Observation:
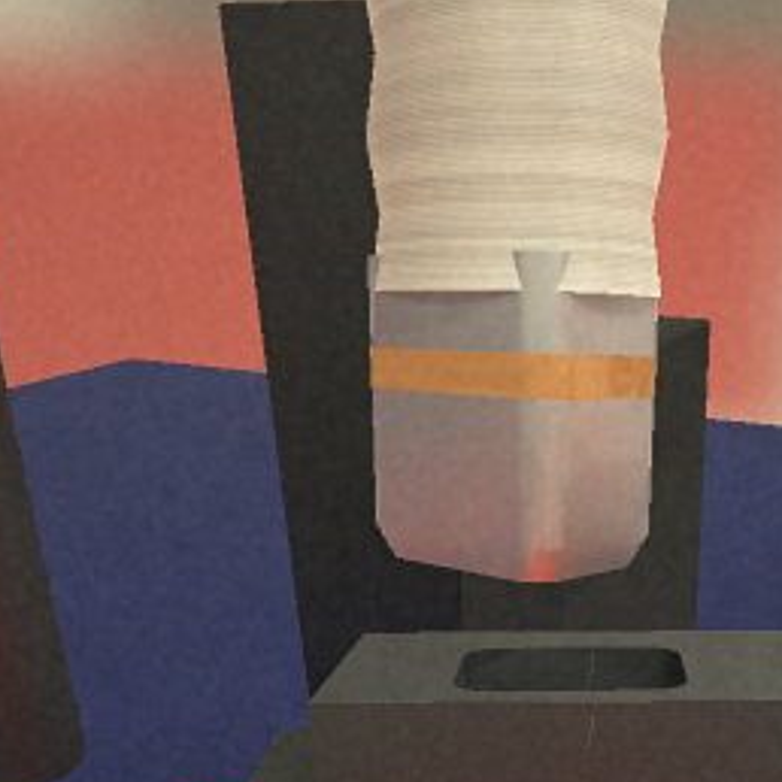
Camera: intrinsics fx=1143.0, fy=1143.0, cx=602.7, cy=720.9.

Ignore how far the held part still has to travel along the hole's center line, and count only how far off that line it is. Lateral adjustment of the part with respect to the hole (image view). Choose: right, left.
Right

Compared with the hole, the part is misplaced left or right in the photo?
Left

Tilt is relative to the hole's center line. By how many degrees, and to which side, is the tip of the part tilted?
2° to the left

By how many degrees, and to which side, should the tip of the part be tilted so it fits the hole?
2° to the right

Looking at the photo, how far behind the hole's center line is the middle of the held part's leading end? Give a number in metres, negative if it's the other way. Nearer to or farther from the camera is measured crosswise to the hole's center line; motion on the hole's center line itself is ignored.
-0.007

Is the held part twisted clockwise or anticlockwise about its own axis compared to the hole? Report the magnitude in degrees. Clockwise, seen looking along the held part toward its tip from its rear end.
clockwise, 39°

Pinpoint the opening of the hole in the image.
(571, 667)

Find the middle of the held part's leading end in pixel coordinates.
(511, 559)

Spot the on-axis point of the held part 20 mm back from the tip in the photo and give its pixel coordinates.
(512, 345)

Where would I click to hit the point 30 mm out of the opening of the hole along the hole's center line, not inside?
(567, 377)

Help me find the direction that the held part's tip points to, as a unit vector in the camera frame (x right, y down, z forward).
[-0.03, 0.95, 0.31]

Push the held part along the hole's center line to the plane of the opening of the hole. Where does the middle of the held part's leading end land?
(514, 686)

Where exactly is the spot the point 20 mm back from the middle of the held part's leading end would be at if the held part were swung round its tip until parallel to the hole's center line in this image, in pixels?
(505, 345)

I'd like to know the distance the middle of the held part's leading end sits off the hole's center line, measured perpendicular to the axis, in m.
0.009 m
